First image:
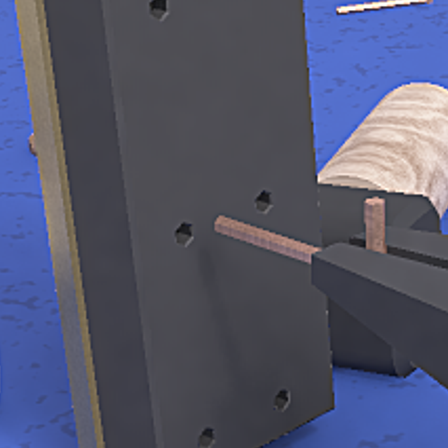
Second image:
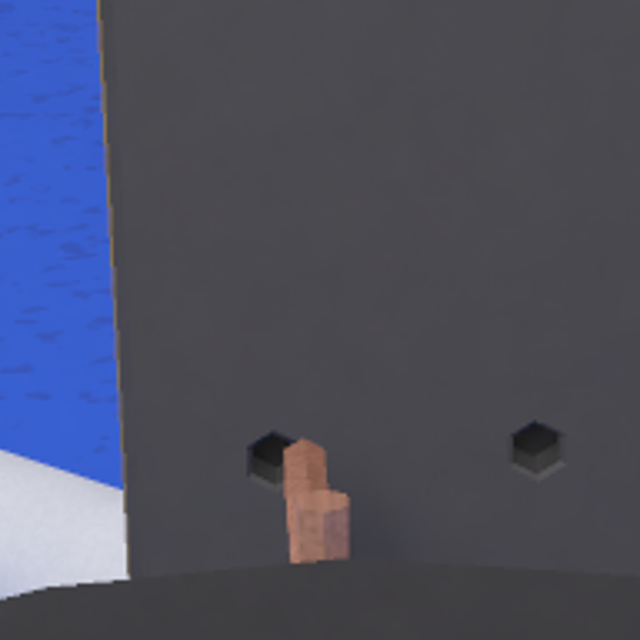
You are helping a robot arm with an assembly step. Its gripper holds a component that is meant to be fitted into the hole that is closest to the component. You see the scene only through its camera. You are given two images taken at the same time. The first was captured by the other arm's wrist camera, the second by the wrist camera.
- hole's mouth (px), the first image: (184, 234)
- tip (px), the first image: (219, 224)
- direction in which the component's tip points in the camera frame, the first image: [-0.74, -0.24, 0.63]
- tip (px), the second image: (304, 458)
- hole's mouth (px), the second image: (275, 461)
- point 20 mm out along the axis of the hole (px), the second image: (273, 580)
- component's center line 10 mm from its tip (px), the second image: (308, 520)
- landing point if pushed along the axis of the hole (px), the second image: (303, 421)
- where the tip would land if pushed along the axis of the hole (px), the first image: (192, 215)
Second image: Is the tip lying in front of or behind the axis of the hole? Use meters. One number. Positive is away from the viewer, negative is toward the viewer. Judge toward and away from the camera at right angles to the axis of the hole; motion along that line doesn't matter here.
-0.0030
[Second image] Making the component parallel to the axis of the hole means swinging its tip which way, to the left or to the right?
right
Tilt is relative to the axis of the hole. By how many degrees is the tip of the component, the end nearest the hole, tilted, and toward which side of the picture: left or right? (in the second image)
1.6° to the left
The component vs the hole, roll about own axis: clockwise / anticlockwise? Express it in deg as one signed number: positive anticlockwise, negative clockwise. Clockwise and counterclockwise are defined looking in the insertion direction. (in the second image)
-1.6
